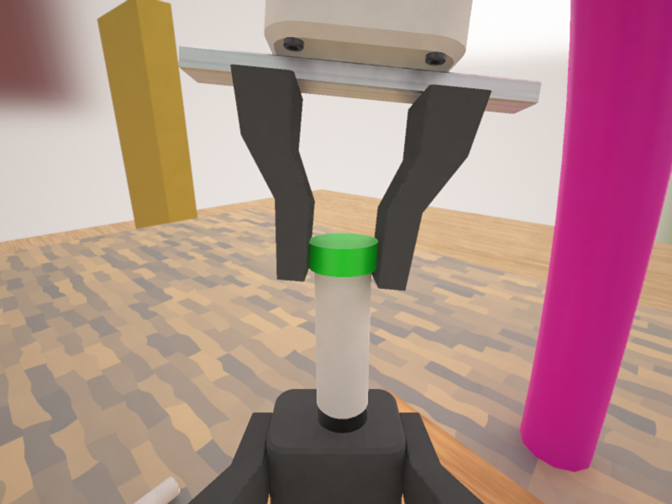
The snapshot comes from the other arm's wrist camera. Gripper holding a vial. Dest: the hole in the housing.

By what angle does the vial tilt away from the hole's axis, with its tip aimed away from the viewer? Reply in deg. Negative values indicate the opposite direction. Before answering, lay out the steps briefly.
If it were straight, the vial would be seen about 52° from end-on
It's seen about 52° from end-on
Its tail end leans 52 - 52 = 0°
Answer: 0
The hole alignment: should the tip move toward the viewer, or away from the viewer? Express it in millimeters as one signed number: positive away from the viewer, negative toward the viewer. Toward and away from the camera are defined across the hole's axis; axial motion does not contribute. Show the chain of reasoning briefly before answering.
Tip at (342, 402), hole at (342, 414)
Gap along the axis ≈ 8.8 mm
Pushed straight in, it lands at (342, 424)
Its miss has a component of 10.3 px toward the viewer
Scale that way ≈ 2.0 px/mm
Offset = 10.3 / 2.0 = 5.2 mm
Answer: 5.2
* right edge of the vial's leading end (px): (365, 402)
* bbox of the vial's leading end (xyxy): [319, 388, 365, 418]
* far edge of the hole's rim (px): (342, 397)
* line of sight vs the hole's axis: 51°
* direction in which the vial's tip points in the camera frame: [0.00, 0.97, 0.26]
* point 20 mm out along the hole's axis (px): (342, 365)
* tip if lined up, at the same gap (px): (342, 393)
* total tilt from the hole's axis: 0°
